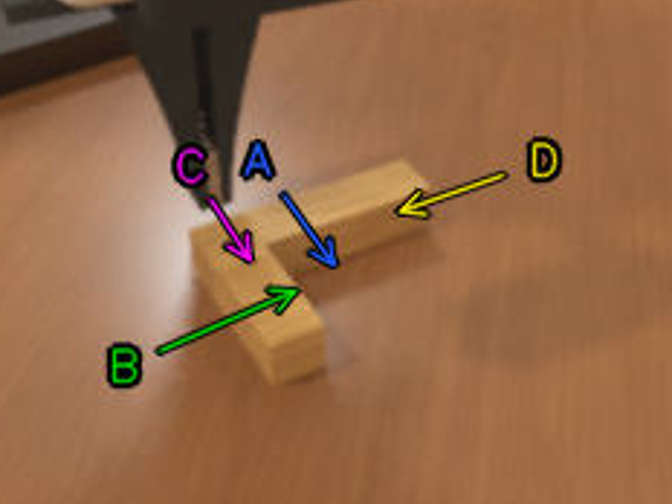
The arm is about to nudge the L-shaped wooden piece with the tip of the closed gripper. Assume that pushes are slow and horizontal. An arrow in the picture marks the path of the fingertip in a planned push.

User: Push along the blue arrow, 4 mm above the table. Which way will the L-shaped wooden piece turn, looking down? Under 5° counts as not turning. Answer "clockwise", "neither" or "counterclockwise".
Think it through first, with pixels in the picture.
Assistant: The push goes from (283, 194) to (333, 264).
In the picture, it goes mostly down.
The center of mass is at (300, 253). Projected to the push's height, it's at (300, 264).
The push's line passes right of the center of mass.
Pushing down, right of the center of mass, turns it clockwise.
Answer: clockwise
